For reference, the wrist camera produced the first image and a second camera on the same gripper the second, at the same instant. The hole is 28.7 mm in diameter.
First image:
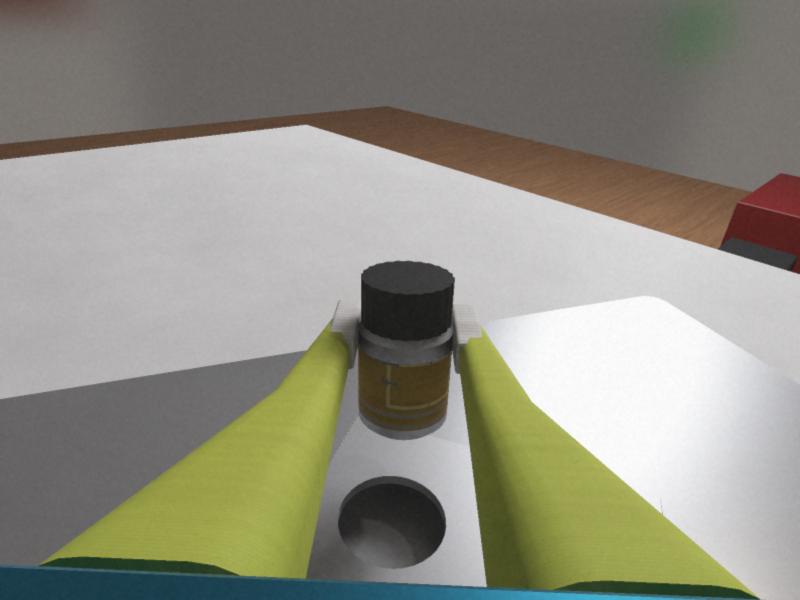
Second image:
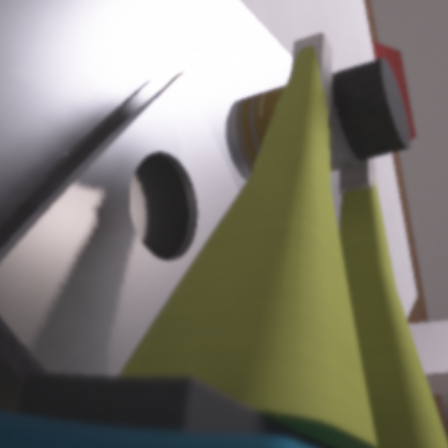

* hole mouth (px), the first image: [392, 518]
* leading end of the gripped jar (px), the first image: [402, 416]
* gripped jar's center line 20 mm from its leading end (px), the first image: [404, 353]
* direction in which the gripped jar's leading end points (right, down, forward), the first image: [-0.03, 0.92, 0.40]
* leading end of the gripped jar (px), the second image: [244, 145]
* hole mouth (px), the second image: [166, 205]
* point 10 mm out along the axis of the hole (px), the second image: [197, 202]
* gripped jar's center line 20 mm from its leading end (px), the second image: [313, 126]
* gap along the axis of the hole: 1.8 cm
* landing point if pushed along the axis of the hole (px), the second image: [188, 153]
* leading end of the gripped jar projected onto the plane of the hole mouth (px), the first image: [398, 464]
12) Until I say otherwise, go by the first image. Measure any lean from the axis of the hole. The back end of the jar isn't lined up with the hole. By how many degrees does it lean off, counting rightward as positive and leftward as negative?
-2°
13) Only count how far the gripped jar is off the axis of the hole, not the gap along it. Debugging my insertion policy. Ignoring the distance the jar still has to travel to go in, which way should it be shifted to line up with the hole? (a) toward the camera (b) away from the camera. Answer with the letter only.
a
